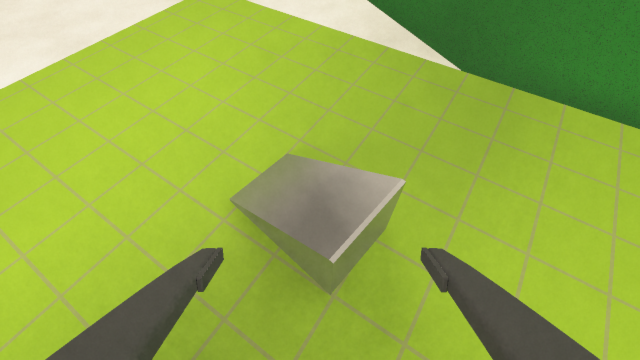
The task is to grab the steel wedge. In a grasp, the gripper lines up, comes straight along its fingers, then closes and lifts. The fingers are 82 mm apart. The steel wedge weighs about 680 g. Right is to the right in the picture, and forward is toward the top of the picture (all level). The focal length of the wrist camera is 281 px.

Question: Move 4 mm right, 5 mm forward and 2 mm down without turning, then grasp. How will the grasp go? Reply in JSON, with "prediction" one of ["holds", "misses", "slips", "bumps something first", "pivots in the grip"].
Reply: {"prediction": "slips"}

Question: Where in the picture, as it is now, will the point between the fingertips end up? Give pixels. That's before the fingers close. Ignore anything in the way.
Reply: [330, 244]

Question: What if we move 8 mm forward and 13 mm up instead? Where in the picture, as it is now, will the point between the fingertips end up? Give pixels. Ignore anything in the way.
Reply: [321, 222]

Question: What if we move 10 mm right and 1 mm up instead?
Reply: [345, 252]

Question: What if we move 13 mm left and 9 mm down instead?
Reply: [293, 260]

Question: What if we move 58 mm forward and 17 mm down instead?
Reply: [321, 167]

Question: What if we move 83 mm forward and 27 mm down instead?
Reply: [321, 147]
